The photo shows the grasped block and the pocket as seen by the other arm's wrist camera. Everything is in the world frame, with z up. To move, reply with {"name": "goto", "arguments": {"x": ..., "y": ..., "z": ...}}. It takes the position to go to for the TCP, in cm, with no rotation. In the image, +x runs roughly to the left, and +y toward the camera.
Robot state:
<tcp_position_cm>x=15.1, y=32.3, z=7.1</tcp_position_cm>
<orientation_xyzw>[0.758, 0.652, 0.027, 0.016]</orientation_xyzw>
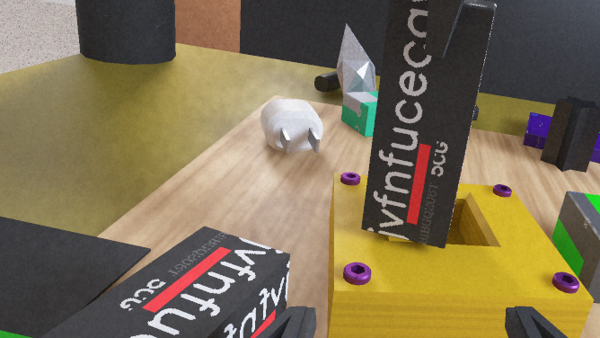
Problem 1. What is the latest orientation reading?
[0.758, 0.652, 0.027, 0.016]
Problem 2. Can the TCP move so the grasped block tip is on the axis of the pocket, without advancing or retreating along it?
{"name": "goto", "arguments": {"x": 14.4, "y": 31.2, "z": 7.1}}
